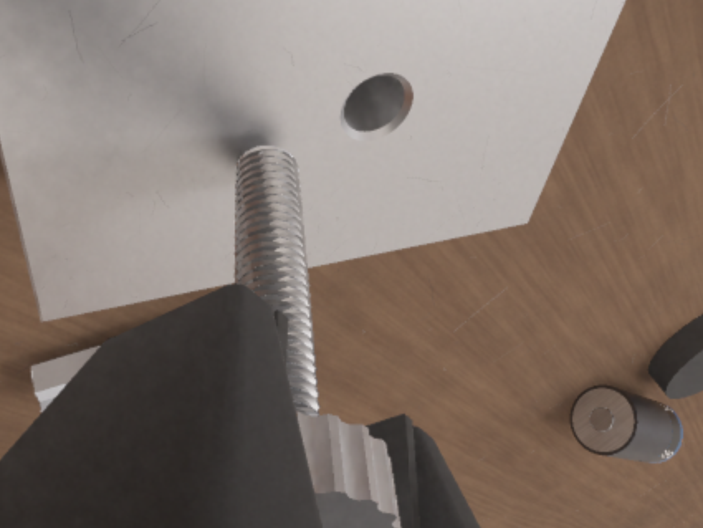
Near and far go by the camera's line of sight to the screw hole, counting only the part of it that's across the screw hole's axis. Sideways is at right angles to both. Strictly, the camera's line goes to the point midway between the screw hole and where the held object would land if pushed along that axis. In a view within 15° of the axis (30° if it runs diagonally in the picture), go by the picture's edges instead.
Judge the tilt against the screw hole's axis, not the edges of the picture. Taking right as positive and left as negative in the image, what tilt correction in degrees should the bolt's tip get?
-15°
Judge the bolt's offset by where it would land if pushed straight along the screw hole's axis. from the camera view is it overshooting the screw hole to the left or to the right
to the left
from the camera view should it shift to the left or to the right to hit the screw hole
to the right
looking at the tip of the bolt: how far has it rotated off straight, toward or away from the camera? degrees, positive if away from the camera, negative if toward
+9°
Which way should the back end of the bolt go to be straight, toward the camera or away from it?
Away from the camera, by 9°.
